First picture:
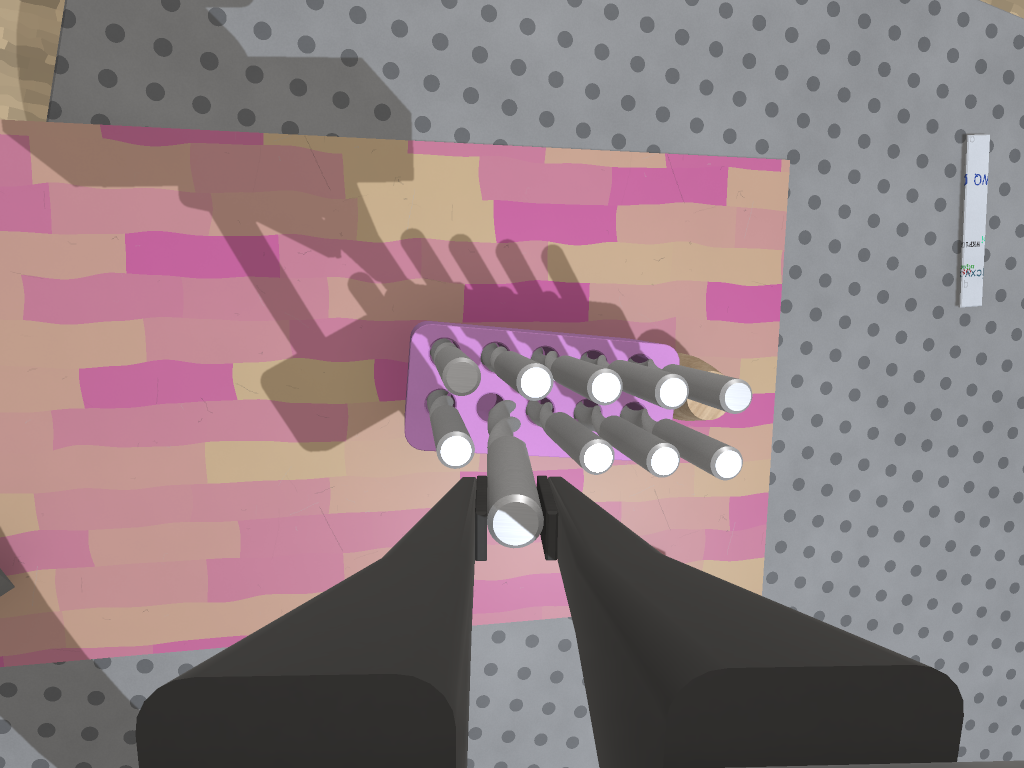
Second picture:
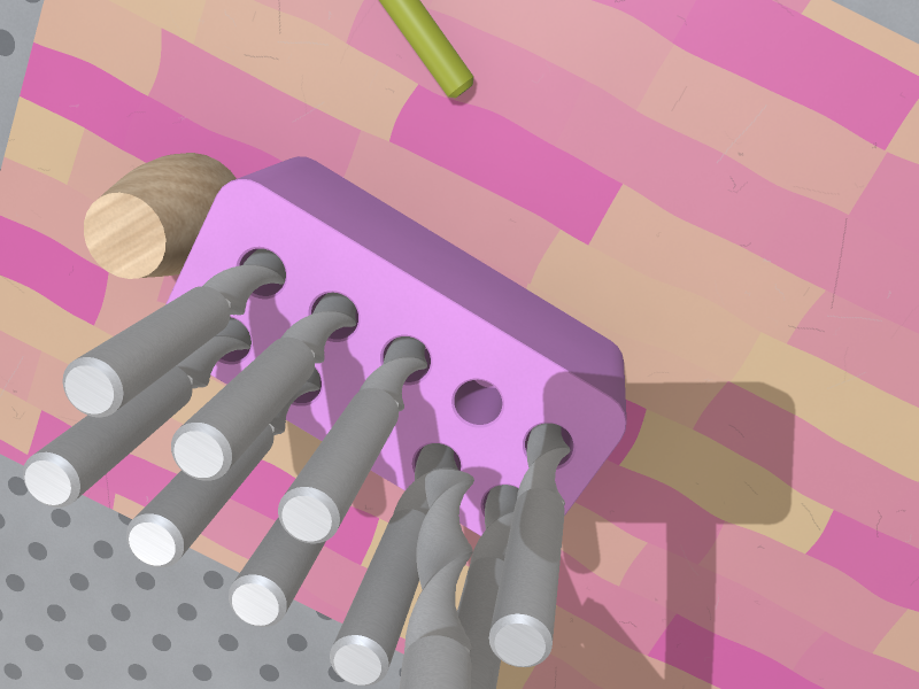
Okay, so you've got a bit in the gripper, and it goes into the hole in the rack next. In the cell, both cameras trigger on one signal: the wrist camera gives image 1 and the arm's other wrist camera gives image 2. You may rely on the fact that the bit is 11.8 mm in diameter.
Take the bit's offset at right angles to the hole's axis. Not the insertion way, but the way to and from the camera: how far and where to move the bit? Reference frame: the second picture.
5.3 mm closer to the camera
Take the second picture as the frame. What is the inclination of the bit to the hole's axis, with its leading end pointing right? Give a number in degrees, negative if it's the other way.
-8
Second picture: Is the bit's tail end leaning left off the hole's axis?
no
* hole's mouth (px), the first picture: (491, 407)
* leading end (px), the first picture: (502, 409)
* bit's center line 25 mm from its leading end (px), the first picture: (504, 424)
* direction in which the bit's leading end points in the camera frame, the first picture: [-0.04, -0.16, 0.99]
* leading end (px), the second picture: (449, 479)
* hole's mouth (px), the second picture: (477, 403)
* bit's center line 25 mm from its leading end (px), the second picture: (445, 538)
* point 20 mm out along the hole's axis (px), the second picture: (466, 434)
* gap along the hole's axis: 35.1 mm
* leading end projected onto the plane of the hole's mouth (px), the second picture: (471, 419)
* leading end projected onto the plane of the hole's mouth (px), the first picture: (490, 396)
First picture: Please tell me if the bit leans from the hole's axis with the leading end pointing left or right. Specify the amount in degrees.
8 degrees right
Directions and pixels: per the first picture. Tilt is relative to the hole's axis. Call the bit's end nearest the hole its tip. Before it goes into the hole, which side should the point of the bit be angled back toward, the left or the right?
It should be angled back toward the left.
